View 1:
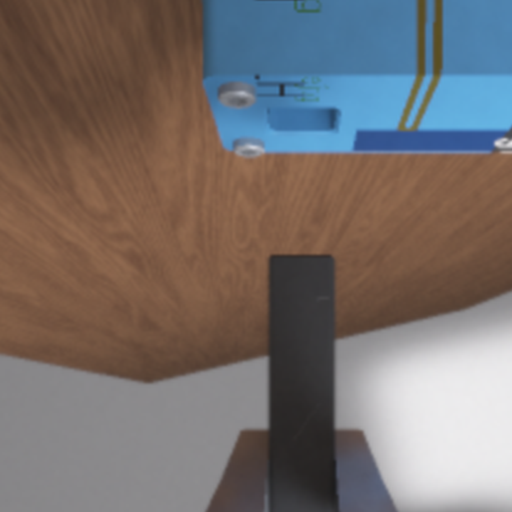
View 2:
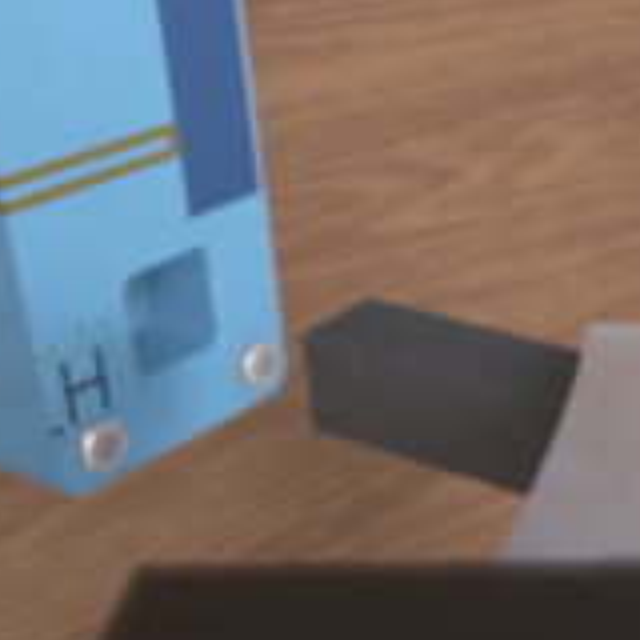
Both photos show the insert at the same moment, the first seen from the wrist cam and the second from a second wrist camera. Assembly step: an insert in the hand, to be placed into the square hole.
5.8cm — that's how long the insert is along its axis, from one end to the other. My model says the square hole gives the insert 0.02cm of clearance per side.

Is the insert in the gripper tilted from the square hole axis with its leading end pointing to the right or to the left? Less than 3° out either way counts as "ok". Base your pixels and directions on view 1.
ok
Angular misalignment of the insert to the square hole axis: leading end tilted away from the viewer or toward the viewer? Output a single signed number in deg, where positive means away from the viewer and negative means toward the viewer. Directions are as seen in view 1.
0.0
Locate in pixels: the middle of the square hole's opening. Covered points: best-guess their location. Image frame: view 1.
(302, 122)
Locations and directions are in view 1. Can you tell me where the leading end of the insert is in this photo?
(301, 259)
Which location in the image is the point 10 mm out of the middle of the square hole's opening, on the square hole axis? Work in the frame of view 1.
(302, 175)
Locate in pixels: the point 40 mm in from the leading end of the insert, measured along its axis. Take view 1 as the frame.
(301, 465)
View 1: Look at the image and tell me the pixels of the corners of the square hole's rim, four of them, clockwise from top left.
(266, 108), (337, 108), (334, 134), (269, 134)
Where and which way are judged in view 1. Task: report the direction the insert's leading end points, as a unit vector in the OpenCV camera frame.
[0.00, -1.00, -0.06]
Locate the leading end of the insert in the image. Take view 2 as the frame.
(341, 362)
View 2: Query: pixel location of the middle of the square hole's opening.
(176, 314)
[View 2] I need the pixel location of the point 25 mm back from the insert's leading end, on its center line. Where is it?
(522, 414)
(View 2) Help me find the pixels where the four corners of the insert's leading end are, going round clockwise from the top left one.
(301, 334), (369, 299), (377, 388), (312, 426)
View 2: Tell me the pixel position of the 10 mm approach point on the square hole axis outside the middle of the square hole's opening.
(237, 331)
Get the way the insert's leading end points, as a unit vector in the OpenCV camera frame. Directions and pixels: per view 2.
[-0.86, -0.24, 0.45]
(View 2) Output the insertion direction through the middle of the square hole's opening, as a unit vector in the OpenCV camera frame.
[-0.86, -0.24, 0.45]
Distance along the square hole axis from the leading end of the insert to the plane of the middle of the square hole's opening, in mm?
26.0 mm
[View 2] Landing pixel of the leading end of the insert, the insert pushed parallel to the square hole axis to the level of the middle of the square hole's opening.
(176, 315)
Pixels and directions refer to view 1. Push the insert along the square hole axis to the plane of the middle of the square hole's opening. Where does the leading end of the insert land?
(301, 122)
